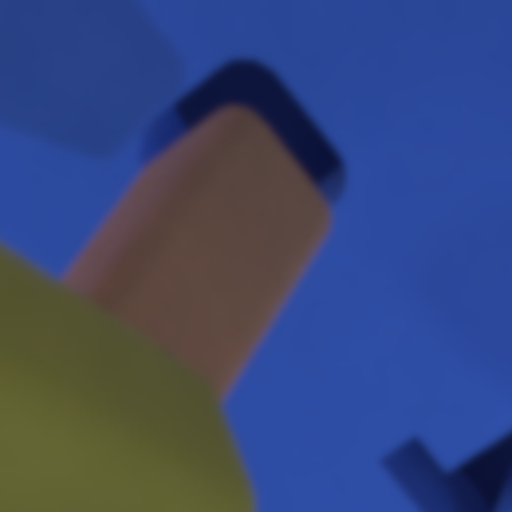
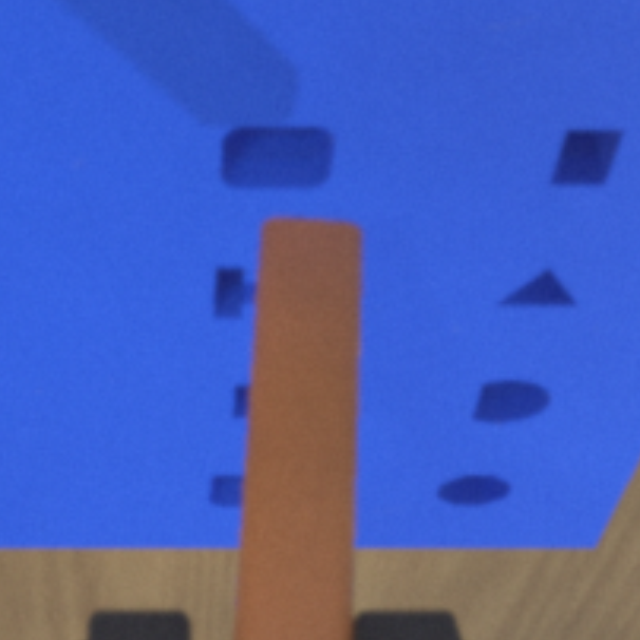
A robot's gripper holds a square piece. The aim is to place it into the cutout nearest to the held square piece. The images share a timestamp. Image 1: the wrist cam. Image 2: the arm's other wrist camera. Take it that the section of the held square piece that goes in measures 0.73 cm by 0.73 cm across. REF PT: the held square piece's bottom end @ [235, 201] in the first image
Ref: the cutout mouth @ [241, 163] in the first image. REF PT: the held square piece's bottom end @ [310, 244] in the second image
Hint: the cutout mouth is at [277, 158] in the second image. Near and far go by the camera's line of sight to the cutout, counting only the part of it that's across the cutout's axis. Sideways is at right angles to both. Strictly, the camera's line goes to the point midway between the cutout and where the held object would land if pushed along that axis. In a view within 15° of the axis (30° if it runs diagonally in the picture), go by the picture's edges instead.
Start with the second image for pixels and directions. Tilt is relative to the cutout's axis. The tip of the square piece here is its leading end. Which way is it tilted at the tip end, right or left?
right
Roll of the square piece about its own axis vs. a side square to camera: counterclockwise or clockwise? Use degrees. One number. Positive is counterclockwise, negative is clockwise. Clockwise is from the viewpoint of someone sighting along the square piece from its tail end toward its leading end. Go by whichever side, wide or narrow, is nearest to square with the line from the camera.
-2.3
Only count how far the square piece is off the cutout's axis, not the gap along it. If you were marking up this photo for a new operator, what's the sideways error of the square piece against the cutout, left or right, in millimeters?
Right, 2 mm
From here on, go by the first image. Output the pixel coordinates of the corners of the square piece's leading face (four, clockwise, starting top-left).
[127, 179], [242, 91], [346, 222], [229, 304]
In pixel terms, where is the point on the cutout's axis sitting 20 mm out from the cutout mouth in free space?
[130, 349]
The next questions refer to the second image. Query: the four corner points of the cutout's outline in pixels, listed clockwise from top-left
[222, 126], [337, 126], [328, 189], [220, 189]
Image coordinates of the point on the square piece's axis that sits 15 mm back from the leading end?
[301, 435]
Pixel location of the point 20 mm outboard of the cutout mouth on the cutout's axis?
[287, 403]
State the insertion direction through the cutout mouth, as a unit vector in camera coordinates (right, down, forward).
[0.00, -0.81, 0.59]
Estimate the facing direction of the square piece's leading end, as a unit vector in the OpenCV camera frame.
[0.09, -0.80, 0.59]
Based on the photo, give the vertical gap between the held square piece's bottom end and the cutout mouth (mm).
8 mm
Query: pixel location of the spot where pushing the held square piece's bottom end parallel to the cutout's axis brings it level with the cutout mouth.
[305, 157]
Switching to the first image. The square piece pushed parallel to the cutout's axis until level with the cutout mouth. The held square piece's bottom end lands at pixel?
[273, 136]
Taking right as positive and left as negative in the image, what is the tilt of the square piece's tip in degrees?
2.1°
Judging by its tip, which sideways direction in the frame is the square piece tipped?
Right
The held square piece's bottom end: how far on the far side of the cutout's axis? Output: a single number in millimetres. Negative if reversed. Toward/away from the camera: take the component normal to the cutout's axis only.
-2
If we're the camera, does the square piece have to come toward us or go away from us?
away from us
